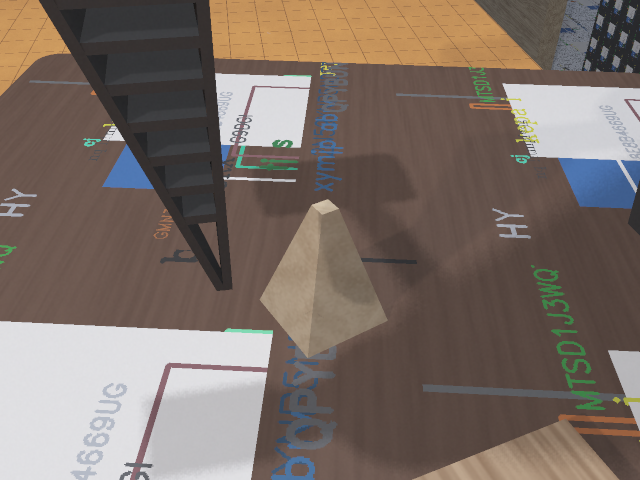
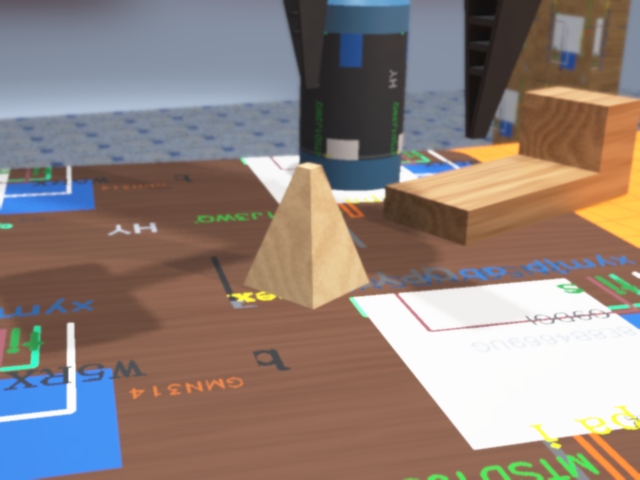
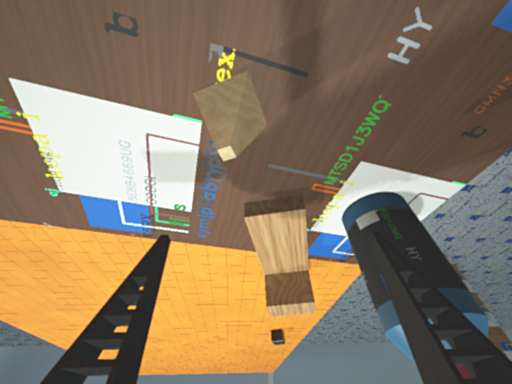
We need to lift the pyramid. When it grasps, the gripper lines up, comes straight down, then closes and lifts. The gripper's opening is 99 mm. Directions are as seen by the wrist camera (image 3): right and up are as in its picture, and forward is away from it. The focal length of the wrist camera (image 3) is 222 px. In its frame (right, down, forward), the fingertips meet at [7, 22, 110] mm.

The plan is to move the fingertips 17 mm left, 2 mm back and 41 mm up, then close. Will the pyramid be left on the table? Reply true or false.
true
